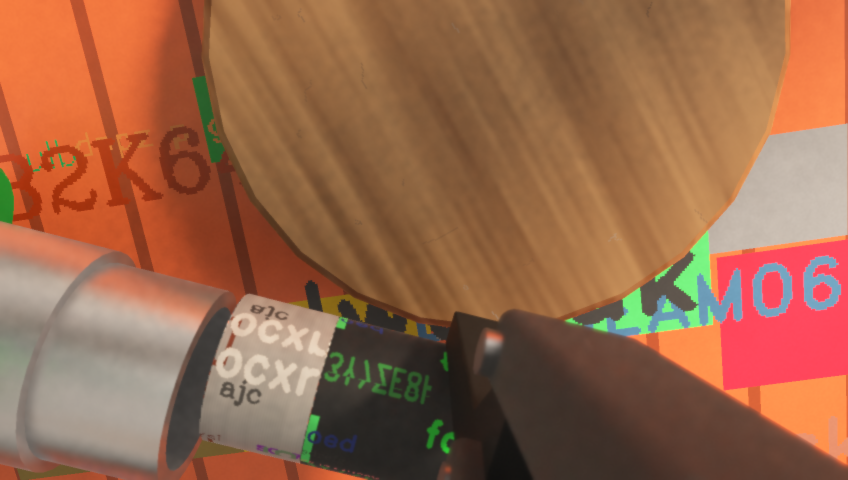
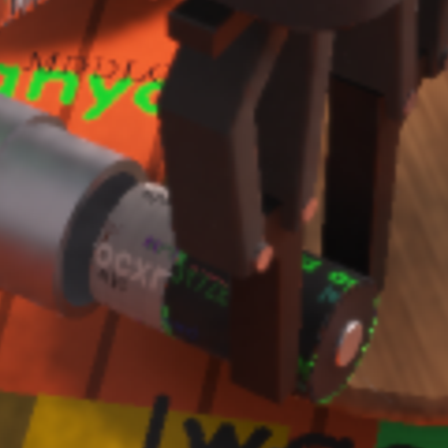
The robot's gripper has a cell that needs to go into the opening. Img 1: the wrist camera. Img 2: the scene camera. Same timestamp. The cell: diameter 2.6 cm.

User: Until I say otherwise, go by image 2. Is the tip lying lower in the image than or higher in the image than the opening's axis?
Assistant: Higher
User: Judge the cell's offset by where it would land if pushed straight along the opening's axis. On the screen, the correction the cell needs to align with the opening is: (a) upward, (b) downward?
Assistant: (b) downward
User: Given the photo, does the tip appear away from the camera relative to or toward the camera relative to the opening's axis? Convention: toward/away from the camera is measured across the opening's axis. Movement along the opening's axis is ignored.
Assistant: Away
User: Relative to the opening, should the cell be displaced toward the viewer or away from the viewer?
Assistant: Toward the viewer
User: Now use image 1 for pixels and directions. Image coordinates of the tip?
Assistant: [226, 364]
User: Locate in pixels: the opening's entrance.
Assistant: [201, 386]
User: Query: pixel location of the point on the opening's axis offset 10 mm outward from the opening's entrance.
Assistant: [258, 400]
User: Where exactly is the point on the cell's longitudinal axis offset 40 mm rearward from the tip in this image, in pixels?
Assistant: [445, 418]
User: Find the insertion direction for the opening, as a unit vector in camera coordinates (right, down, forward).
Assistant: [-0.97, -0.25, -0.04]
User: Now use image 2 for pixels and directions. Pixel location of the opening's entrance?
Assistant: [101, 239]
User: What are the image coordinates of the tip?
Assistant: [125, 242]
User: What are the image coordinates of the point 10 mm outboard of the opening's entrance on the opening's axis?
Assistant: [144, 257]
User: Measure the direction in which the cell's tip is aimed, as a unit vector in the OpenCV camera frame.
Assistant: [-0.78, -0.33, 0.53]
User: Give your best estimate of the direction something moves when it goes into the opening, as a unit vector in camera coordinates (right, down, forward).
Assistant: [-0.79, -0.31, 0.53]
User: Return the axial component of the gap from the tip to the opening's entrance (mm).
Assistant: 2.9 mm
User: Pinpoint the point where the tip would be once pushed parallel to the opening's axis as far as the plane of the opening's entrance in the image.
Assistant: [113, 237]
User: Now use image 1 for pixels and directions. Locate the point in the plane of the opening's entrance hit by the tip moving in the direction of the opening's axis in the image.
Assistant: [210, 360]
